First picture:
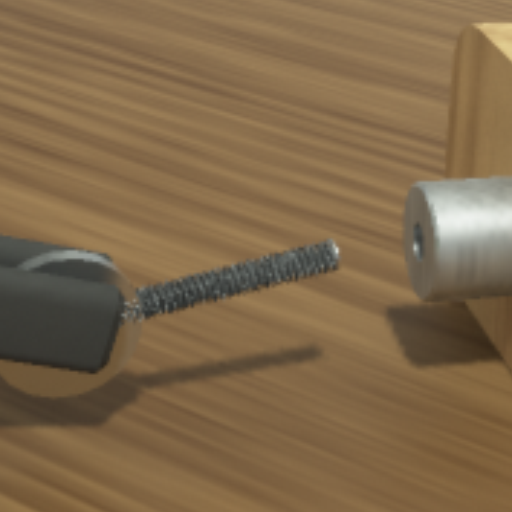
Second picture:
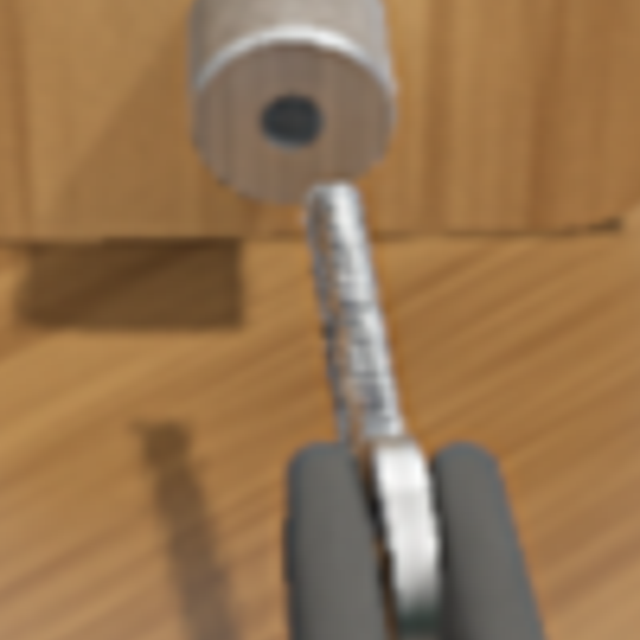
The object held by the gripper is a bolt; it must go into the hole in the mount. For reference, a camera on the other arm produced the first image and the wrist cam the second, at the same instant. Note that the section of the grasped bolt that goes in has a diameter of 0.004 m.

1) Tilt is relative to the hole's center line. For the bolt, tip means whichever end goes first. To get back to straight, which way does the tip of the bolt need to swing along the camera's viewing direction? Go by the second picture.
Away from the camera

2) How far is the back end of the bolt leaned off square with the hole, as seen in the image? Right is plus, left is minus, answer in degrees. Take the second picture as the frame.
3°

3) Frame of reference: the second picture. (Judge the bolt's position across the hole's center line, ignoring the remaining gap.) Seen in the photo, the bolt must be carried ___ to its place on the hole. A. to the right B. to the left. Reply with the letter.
B
